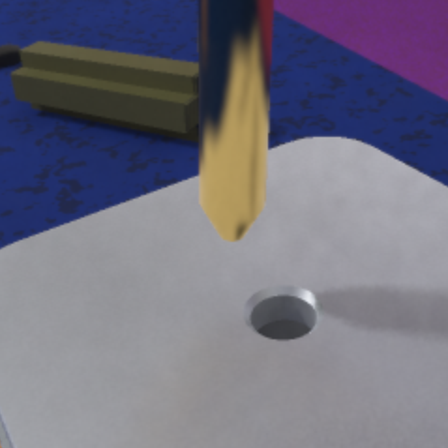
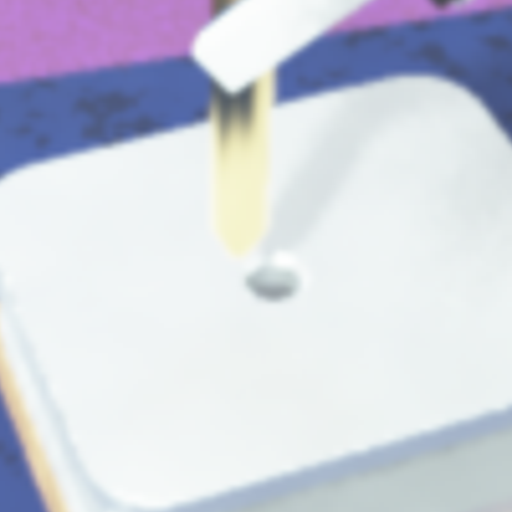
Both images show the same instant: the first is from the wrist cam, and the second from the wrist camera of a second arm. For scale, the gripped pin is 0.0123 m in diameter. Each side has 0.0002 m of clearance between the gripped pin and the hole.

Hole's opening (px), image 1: (283, 311)
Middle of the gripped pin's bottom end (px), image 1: (232, 233)
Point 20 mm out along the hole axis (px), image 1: (278, 223)
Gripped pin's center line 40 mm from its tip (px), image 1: (235, 33)
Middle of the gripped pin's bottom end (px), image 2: (238, 251)
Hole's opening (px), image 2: (274, 277)
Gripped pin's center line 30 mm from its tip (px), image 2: (240, 128)
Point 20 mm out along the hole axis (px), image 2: (275, 206)
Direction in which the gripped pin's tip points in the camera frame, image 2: [0.00, 0.70, 0.71]
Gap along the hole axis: 1.40 cm
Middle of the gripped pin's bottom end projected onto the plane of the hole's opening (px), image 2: (239, 300)
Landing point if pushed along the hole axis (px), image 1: (237, 292)

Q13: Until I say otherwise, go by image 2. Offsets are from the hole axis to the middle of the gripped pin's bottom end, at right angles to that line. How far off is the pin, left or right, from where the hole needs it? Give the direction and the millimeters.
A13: 7.7 mm left

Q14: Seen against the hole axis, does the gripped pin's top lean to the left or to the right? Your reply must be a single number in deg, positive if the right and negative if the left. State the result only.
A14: 1

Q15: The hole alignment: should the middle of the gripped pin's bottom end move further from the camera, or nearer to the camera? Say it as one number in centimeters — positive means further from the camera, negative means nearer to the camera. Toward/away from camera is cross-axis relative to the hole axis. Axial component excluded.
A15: 0.75

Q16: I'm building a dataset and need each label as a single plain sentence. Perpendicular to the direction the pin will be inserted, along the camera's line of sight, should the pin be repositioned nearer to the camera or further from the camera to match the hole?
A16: It should be repositioned further from the camera.

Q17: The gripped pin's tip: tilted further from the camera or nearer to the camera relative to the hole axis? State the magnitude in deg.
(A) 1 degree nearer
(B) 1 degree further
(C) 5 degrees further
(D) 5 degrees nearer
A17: D

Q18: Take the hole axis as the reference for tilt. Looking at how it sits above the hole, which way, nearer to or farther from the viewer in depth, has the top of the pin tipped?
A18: Away from the viewer

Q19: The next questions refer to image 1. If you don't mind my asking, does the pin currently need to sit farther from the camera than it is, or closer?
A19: closer

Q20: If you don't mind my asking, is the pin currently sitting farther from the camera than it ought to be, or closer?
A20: farther
